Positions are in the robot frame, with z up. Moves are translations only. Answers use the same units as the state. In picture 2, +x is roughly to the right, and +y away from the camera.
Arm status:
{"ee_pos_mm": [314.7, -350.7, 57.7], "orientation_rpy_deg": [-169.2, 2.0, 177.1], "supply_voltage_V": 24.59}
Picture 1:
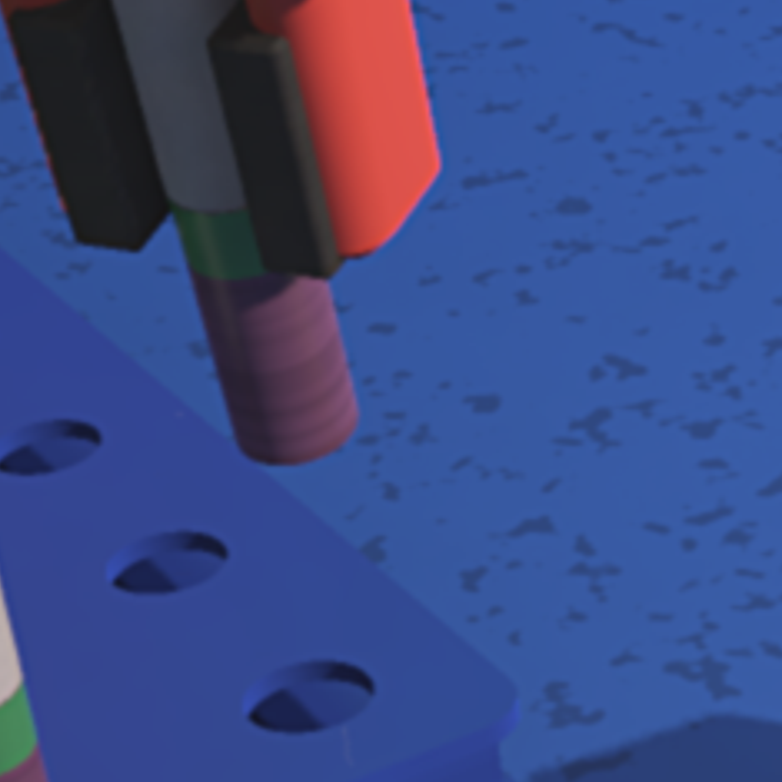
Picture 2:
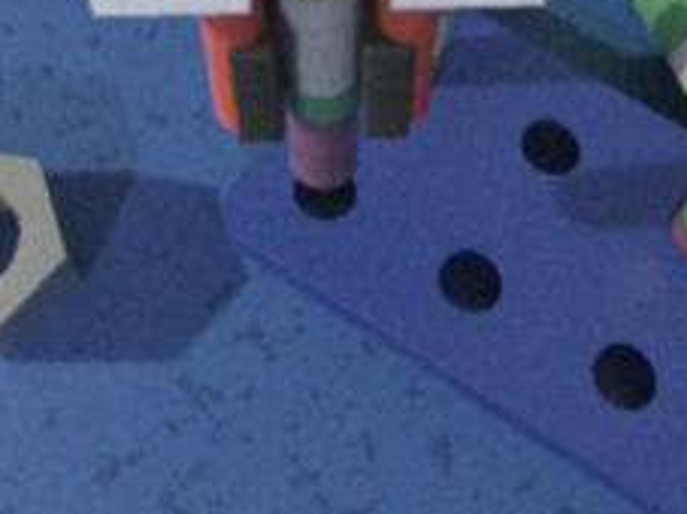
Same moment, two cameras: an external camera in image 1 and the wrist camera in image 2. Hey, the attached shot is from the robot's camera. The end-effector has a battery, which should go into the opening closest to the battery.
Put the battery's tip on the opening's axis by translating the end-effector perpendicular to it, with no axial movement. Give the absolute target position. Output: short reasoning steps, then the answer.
Now at [314.7, -350.7, 57.7]
Move by [1.0, 3.8, 0.0]
x: 314.7 + 1.0 = 315.7
y: -350.7 + 3.8 = -346.9
z: 57.7 + 0.0 = 57.7
=> [315.7, -346.9, 57.7]

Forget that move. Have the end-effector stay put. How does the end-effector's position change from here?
[0.0, 0.0, 0.0]
